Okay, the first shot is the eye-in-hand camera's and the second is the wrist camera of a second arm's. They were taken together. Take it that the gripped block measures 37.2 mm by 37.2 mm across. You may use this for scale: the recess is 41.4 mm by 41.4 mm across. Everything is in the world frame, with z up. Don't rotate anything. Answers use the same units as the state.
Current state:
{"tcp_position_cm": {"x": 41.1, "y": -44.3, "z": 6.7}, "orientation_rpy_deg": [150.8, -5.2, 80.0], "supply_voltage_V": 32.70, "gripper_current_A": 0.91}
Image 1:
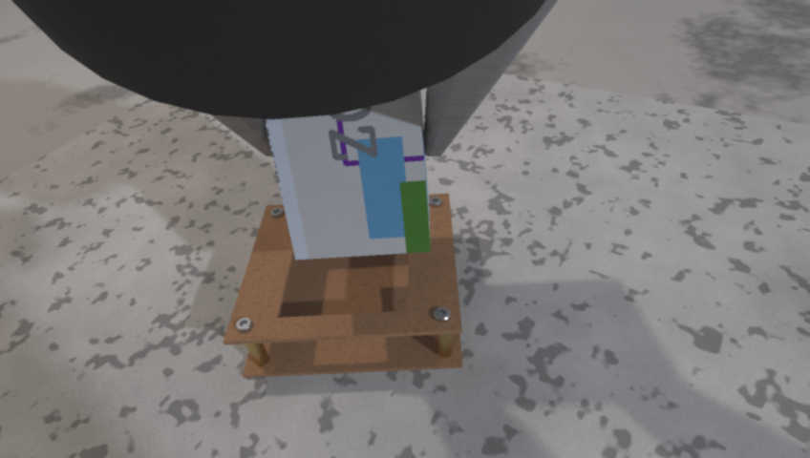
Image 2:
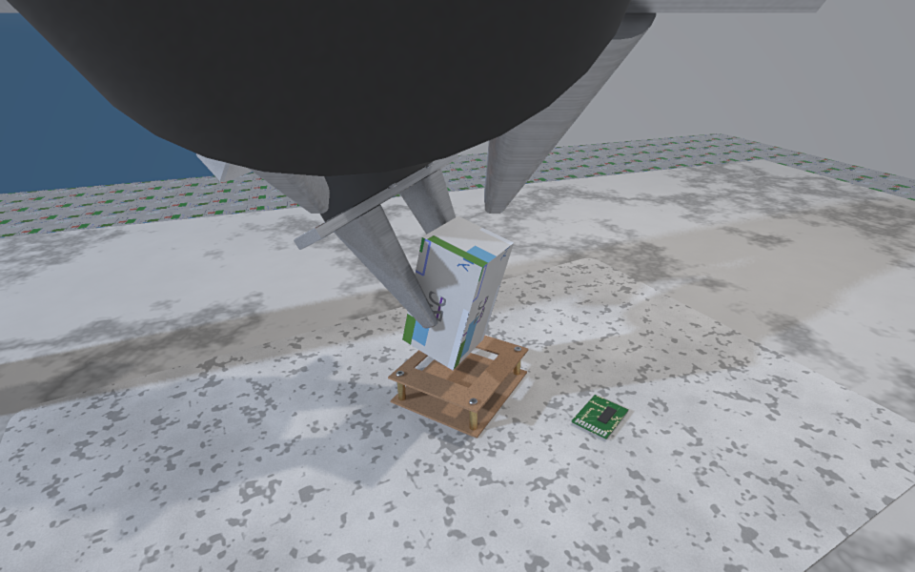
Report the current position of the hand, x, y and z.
{"x": 41.1, "y": -44.3, "z": 6.7}
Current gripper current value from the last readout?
0.91 A
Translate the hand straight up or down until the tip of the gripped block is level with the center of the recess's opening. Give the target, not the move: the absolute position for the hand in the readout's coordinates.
{"x": 41.1, "y": -44.3, "z": 4.6}
